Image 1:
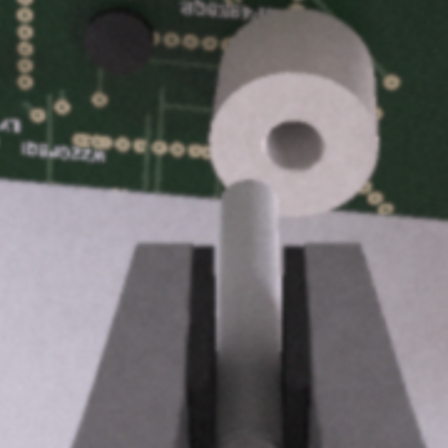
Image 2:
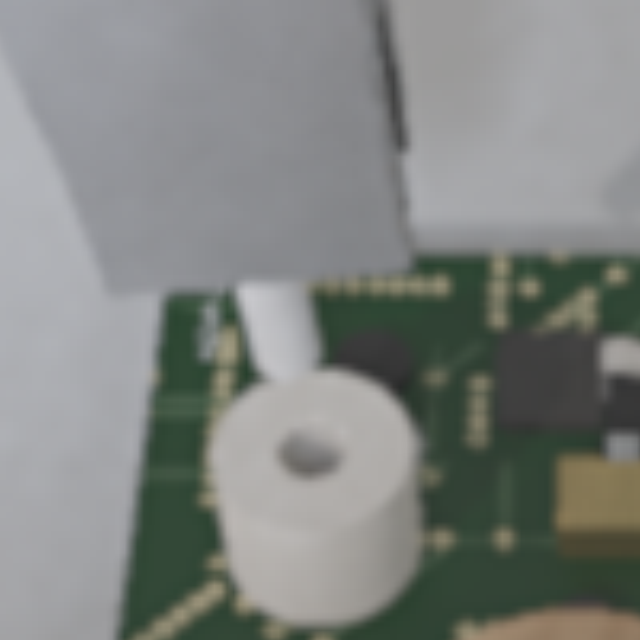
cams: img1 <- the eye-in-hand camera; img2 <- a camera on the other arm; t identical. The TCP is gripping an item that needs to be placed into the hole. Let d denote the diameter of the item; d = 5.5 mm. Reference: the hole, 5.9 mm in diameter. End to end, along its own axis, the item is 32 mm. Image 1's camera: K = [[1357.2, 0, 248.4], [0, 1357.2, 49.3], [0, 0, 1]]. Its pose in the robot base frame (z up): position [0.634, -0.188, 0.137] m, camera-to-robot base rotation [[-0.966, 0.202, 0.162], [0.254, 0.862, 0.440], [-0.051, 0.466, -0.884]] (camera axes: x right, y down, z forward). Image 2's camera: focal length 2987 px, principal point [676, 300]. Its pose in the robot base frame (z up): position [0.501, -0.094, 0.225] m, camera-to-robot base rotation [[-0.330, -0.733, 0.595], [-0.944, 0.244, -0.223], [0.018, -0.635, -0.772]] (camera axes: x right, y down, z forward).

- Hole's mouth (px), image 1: [293, 146]
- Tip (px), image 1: [248, 199]
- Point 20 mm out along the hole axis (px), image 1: [288, 266]
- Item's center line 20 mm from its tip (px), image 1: [248, 346]
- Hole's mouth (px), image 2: [312, 449]
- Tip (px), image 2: [288, 356]
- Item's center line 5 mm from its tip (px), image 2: [280, 321]
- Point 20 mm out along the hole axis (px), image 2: [293, 300]
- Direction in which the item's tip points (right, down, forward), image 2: [0.04, 0.59, 0.81]
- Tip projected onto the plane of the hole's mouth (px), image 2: [296, 411]
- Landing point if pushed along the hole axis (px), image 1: [252, 157]
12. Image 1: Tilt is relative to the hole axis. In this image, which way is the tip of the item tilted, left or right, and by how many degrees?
Left, 3 degrees
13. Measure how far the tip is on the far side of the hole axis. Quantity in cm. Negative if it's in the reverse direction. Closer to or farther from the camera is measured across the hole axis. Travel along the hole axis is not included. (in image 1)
0.2
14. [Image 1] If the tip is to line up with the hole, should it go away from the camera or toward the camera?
Toward
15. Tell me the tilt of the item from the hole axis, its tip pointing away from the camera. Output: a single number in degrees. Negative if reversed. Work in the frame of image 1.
-3
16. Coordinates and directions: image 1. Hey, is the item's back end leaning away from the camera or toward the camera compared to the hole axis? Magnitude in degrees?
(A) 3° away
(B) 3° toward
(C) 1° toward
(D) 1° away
A
